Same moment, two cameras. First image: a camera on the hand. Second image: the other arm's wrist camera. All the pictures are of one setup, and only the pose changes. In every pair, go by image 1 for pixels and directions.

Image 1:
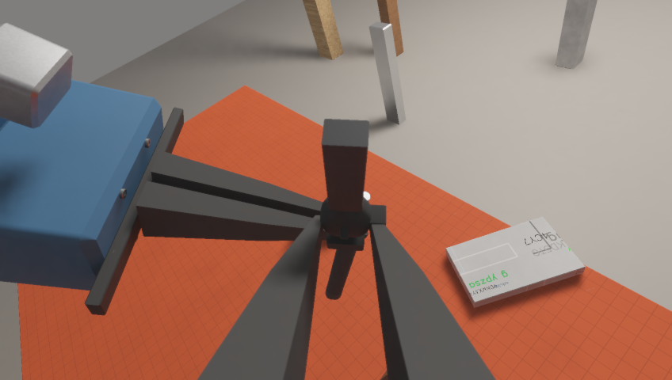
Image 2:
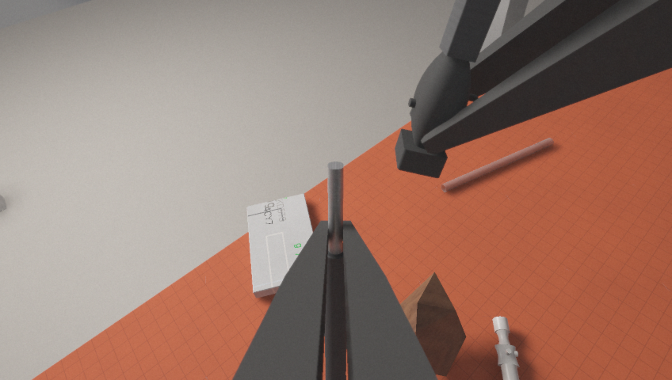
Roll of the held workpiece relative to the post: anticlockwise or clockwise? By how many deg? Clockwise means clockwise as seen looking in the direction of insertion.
clockwise, 4 deg
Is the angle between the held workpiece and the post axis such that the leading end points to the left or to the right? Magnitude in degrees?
right, 5 deg
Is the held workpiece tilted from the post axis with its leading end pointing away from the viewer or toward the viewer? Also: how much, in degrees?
away, 13 deg
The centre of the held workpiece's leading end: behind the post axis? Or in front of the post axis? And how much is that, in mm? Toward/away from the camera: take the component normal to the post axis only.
in front, 30.7 mm
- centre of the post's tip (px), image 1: (362, 195)
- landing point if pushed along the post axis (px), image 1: (344, 240)
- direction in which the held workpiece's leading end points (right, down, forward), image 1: [0.03, 0.46, 0.89]
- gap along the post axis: 5.0 mm

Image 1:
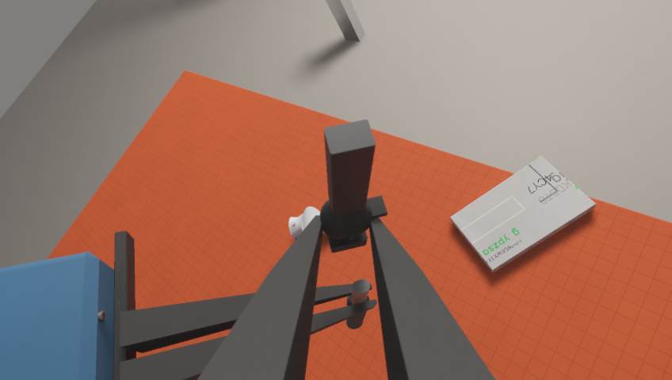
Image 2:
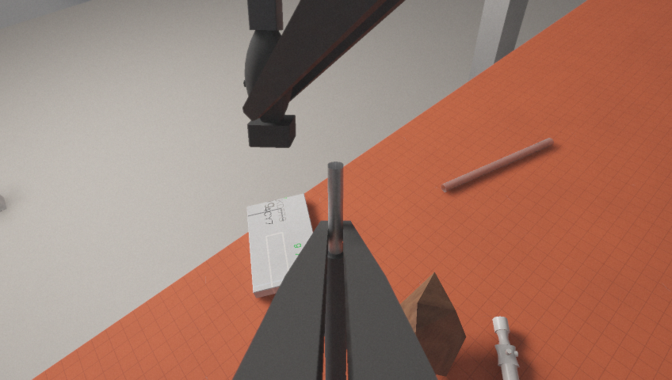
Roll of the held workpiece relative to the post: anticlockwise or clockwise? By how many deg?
clockwise, 2 deg
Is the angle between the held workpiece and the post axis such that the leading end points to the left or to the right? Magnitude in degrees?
left, 1 deg
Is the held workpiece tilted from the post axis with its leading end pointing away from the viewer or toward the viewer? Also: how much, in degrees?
away, 1 deg
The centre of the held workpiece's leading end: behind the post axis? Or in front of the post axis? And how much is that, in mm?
behind, 21.6 mm
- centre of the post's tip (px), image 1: (361, 286)
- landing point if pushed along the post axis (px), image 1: (345, 241)
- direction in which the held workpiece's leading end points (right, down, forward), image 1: [0.01, 0.44, 0.90]
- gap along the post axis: 10.3 mm

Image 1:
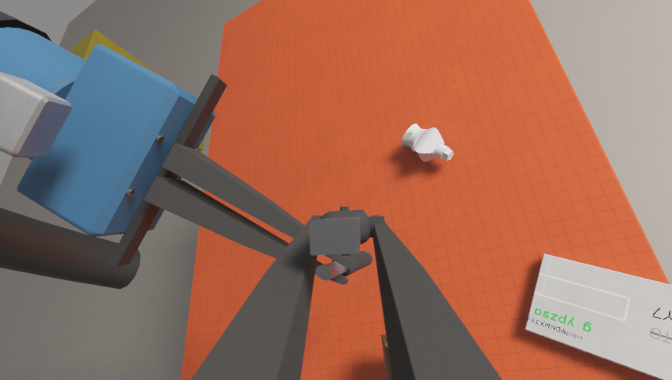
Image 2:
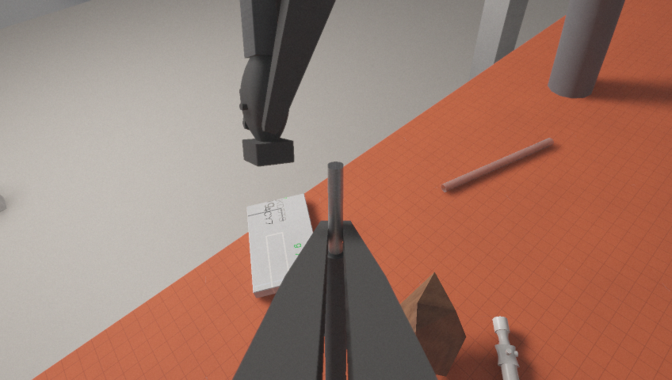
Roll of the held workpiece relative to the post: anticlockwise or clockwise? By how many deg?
anticlockwise, 32 deg
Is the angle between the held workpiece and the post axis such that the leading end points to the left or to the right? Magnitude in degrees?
left, 9 deg
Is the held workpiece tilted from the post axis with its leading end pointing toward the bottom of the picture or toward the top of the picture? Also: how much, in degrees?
up, 4 deg
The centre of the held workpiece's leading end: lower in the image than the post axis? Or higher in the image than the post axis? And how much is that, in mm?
higher, 23.0 mm
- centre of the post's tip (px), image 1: (323, 272)
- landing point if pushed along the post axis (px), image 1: (348, 225)
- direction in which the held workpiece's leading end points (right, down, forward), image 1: [0.07, 0.06, 1.00]
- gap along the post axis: 2.0 mm

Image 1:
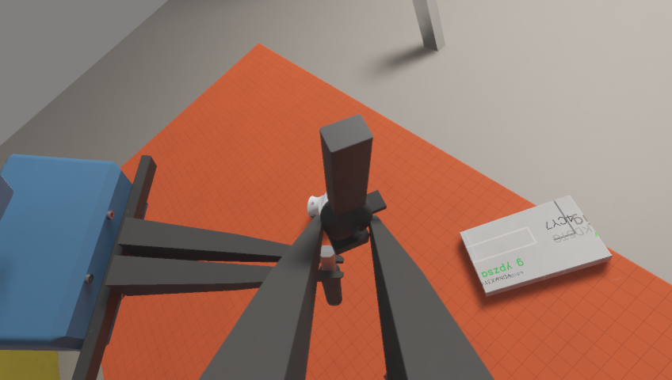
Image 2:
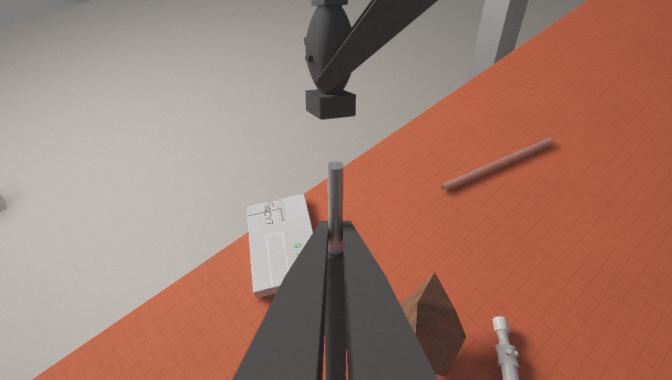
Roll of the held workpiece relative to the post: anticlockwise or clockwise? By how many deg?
anticlockwise, 24 deg
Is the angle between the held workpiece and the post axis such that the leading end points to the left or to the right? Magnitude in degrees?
0 deg
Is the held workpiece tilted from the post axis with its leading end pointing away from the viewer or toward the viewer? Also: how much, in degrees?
0 deg
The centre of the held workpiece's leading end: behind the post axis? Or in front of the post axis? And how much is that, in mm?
behind, 1.2 mm
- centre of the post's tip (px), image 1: (326, 251)
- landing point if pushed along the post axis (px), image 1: (346, 247)
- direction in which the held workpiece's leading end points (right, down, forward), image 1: [0.03, 0.46, 0.89]
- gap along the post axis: 18.1 mm

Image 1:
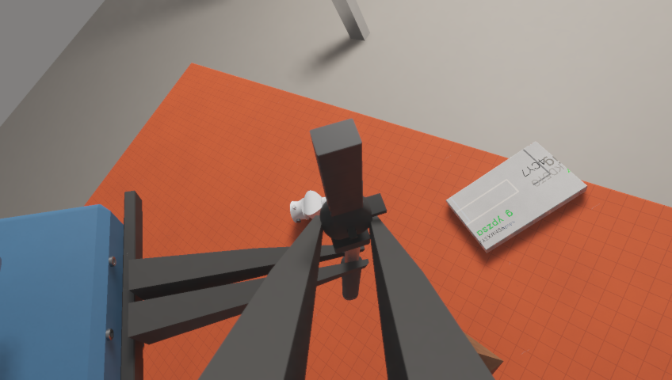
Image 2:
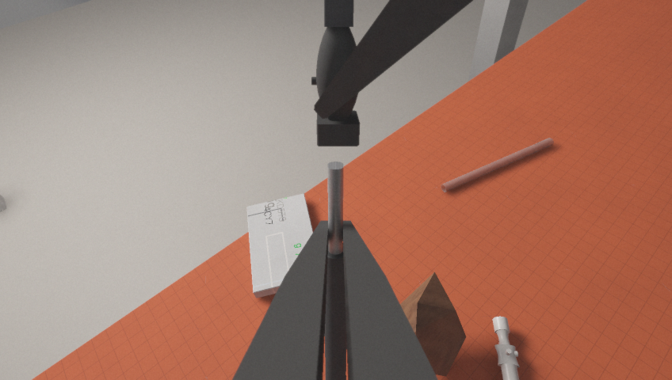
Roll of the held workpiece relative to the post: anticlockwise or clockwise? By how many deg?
anticlockwise, 2 deg
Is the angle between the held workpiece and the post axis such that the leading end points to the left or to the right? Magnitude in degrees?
right, 3 deg
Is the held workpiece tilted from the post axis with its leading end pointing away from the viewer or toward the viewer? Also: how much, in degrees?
away, 1 deg
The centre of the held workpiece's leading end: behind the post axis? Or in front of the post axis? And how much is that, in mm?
in front, 1.4 mm
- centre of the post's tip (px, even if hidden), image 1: (352, 240)
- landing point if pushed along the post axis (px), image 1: (348, 242)
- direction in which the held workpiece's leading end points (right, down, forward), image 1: [0.08, 0.44, 0.89]
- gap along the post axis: 11.7 mm

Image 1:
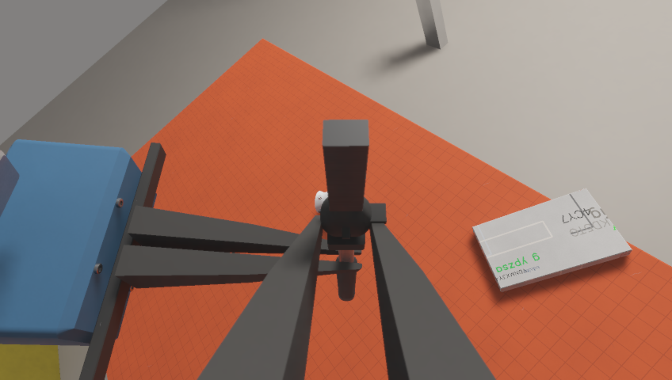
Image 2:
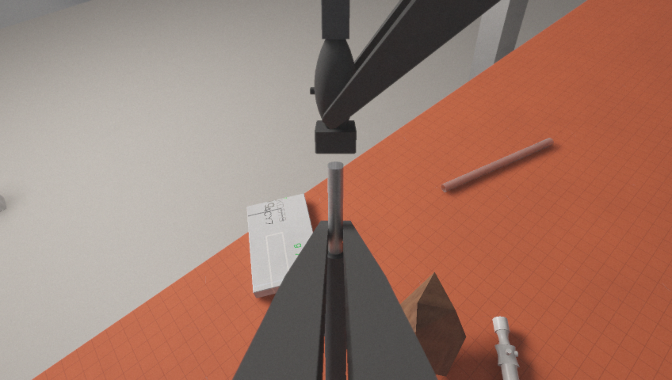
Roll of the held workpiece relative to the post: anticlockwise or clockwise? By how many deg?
0 deg
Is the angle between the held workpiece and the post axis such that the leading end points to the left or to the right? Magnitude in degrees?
0 deg
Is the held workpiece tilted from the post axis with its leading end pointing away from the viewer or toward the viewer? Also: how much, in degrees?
0 deg
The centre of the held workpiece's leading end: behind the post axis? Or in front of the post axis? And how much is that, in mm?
0.0 mm
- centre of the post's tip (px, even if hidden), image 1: (346, 240)
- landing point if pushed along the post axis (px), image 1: (346, 240)
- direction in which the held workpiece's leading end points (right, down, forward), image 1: [0.03, 0.46, 0.89]
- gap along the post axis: 7.7 mm
